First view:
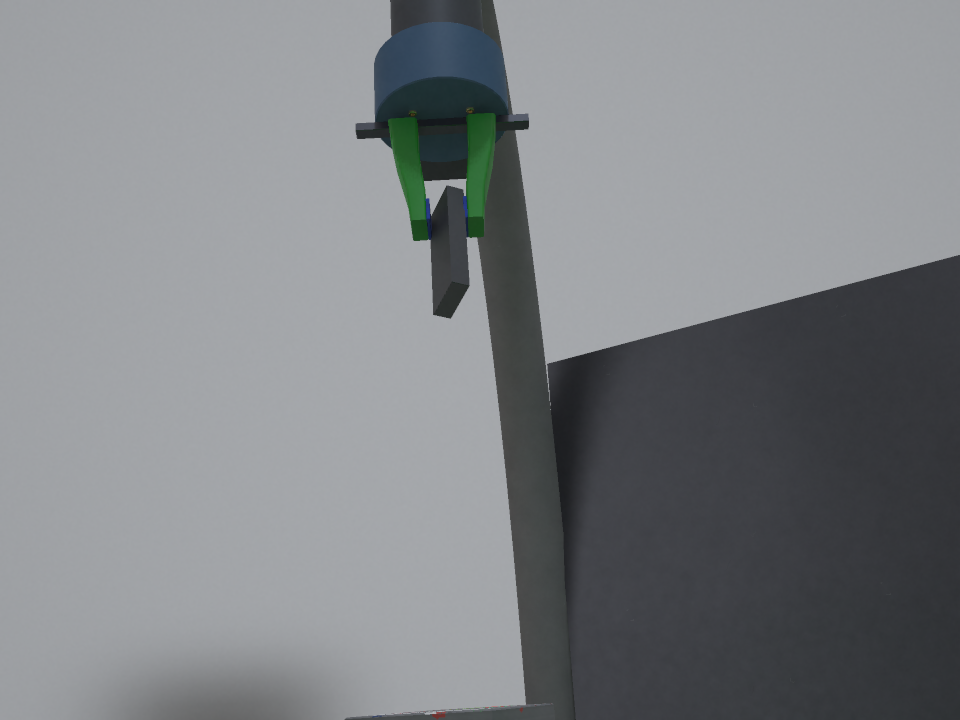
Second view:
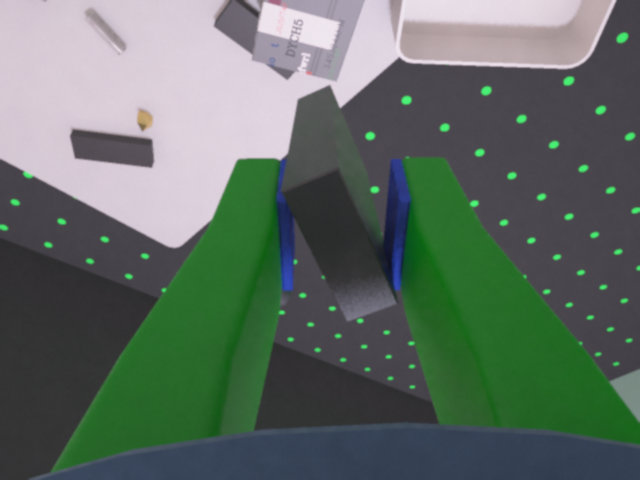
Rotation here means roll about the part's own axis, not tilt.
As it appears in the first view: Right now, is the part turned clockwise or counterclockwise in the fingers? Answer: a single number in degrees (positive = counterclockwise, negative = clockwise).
-23.4
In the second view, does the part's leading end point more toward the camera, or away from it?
away
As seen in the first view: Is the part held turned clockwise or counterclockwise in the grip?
clockwise
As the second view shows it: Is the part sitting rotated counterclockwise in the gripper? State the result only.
yes
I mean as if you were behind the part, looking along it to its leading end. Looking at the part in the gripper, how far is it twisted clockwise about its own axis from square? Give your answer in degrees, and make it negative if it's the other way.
-23.4
